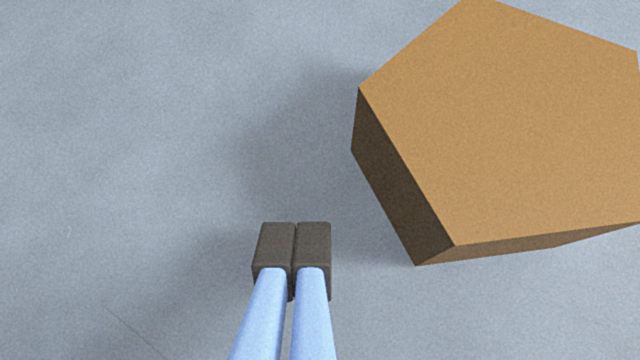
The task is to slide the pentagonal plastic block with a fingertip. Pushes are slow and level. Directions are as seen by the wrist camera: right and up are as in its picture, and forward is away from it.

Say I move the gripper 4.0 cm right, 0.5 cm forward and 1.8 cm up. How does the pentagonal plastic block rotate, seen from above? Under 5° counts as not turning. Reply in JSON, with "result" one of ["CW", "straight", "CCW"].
{"result": "straight"}

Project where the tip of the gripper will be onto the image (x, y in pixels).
(421, 182)

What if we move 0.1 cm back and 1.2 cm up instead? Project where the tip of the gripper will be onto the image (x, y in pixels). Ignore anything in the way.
(297, 201)

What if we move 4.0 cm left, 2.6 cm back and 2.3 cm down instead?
(120, 354)
